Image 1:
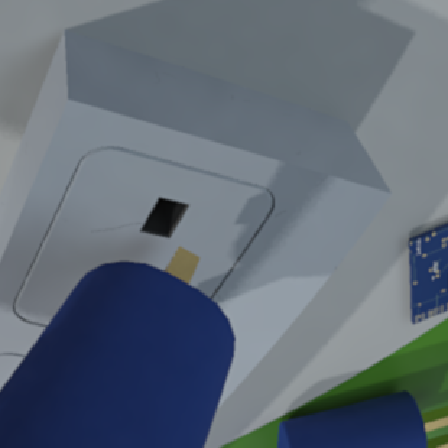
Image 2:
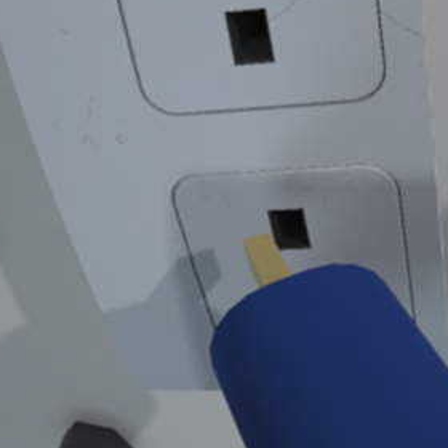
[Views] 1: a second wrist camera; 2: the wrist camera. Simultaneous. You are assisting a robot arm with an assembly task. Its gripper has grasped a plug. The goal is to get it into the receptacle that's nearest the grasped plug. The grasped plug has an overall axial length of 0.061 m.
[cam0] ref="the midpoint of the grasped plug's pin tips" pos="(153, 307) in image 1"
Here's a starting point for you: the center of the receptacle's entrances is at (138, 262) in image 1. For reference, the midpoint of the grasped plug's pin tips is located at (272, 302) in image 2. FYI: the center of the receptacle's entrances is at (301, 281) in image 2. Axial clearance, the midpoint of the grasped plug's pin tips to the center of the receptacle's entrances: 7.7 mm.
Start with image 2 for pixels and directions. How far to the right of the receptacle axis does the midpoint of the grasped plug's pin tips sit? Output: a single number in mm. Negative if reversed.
-4.0
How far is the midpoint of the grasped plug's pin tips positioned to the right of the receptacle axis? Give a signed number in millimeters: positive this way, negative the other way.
-4.0
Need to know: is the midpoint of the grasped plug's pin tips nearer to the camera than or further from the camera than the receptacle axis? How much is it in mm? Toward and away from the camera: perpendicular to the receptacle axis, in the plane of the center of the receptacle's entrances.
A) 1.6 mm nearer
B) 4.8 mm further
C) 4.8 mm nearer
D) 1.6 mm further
A
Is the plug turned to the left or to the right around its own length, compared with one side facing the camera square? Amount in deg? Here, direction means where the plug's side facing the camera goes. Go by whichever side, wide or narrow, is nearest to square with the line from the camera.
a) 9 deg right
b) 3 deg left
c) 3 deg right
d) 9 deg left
a
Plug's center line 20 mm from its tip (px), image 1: (116, 380)
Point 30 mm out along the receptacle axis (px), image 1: (158, 402)
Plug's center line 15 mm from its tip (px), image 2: (307, 367)
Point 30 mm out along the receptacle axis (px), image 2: (279, 426)
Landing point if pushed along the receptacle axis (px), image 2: (278, 269)
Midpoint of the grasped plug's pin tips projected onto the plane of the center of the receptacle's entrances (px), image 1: (149, 275)
